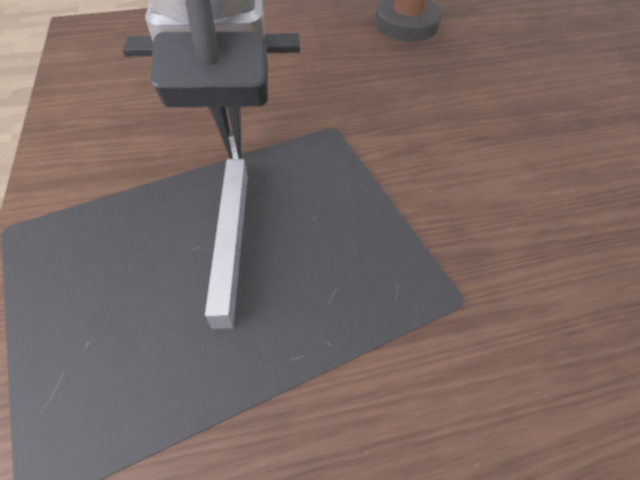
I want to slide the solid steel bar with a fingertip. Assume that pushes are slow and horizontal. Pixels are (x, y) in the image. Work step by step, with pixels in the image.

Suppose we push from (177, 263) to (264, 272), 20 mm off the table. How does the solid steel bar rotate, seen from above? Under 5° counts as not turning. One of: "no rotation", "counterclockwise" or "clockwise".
Center of mass: (229, 235)
Looking along the push, its line passes 37 mm right of the center of mass.
Pushing on the right turns it counterclockwise.
Answer: counterclockwise
